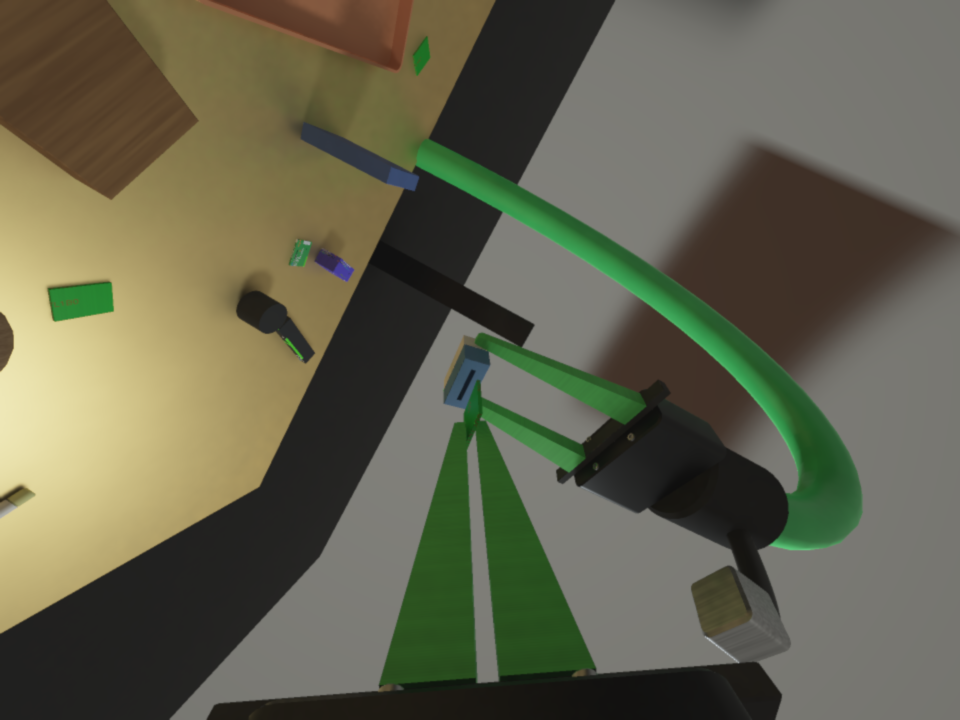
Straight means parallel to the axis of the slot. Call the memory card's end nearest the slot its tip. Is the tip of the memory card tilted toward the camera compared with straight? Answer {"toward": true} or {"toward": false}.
{"toward": false}

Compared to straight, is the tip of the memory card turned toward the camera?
No

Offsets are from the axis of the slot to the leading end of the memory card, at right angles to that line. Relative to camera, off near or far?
Far

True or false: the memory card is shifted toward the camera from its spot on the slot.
False

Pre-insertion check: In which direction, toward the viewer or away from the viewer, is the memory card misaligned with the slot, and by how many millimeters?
Away from the viewer, 1.6 mm

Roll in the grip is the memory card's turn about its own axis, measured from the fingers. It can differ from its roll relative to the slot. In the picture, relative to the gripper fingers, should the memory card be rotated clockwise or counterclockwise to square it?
It should be rotated counterclockwise.

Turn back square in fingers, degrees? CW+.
-22°

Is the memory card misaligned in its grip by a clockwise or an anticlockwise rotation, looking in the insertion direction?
Clockwise

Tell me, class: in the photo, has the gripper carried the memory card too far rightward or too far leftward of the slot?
It has carried it too far rightward.

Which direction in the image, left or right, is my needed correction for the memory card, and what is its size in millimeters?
Left, 3.1 mm

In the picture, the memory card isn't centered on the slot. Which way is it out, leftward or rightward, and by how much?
Rightward, 3.1 mm
